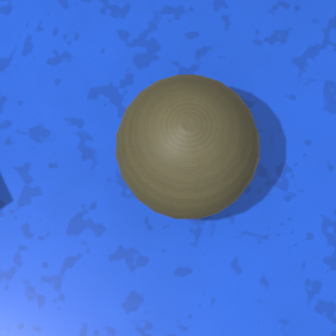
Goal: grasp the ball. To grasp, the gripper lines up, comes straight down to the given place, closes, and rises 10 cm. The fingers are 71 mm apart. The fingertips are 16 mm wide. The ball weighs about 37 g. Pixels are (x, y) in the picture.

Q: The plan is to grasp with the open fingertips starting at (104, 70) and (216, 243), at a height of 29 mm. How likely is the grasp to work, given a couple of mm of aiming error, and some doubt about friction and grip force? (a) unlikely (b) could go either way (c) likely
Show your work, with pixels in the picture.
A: Way in: clear.
The fingers overlap it by 20 mm from their tips.
Width at the pads: 47 mm
Once gripped, the pads press on it about 10° from head-on.
Weight: about 37 g
Center of mass: (187, 147), 10 mm horizontally from the middle of where it's gripped
The pads can hold that.
Answer: c
